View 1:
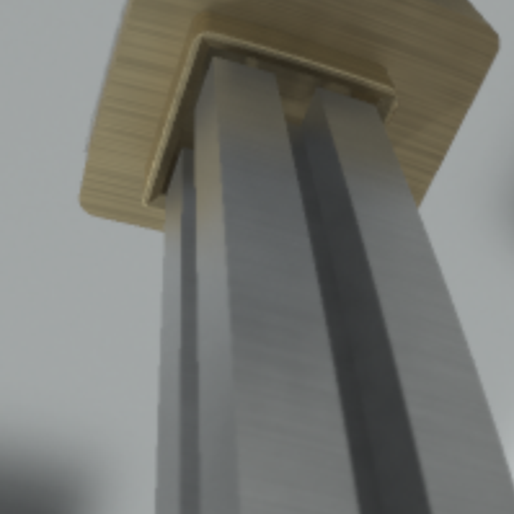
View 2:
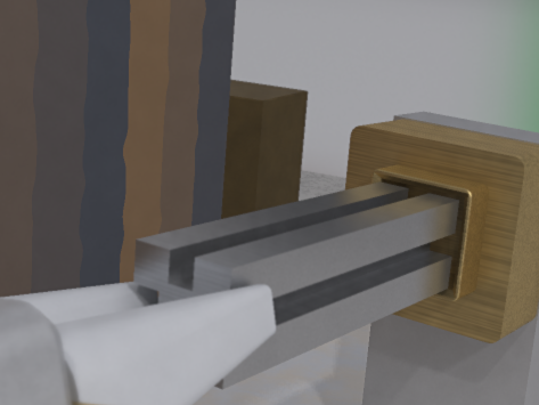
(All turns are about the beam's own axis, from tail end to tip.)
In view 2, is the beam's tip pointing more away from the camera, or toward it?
Away

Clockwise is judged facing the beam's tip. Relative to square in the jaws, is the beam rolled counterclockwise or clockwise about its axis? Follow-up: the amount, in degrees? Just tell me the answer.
Counterclockwise, 13°

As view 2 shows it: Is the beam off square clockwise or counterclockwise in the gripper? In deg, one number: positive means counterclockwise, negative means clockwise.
-13
